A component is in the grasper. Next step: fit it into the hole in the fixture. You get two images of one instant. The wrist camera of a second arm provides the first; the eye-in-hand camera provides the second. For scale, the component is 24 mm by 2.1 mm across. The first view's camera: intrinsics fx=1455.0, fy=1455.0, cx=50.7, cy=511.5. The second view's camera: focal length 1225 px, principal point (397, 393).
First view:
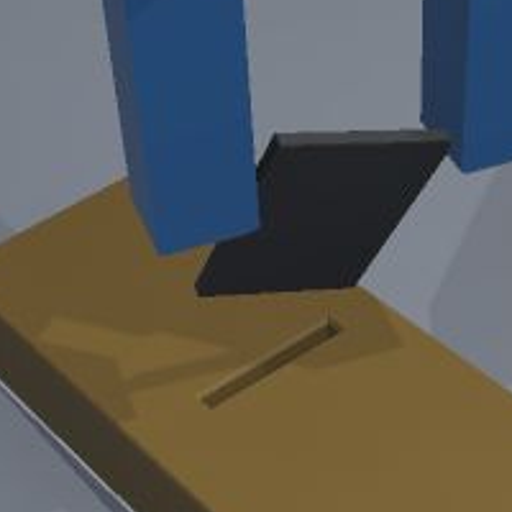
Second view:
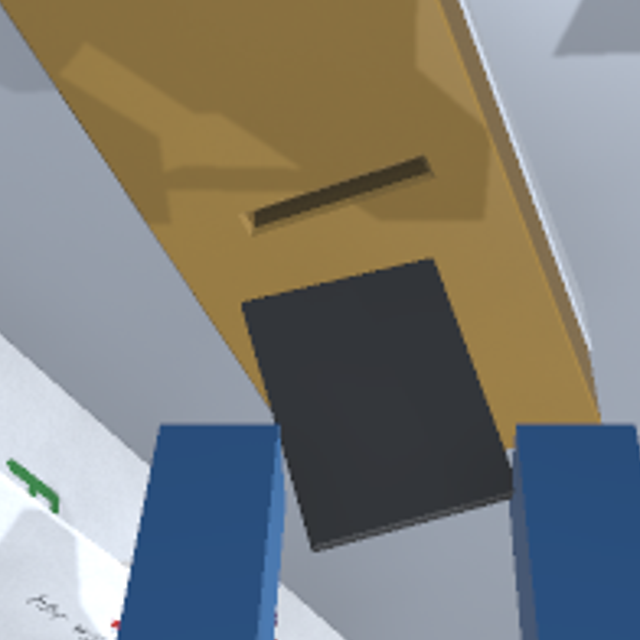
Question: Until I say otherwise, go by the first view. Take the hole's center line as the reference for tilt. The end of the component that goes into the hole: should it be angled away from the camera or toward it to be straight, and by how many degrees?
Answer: Toward the camera, 13.8°
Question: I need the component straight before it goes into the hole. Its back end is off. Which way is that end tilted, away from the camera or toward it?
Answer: Toward the camera.
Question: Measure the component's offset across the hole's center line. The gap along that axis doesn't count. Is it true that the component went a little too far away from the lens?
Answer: No
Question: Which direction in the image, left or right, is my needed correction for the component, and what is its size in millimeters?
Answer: Left, 1.0 mm
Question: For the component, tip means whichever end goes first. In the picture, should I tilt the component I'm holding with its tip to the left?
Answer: No
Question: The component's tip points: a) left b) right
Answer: a
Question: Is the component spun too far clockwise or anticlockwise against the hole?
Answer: clockwise
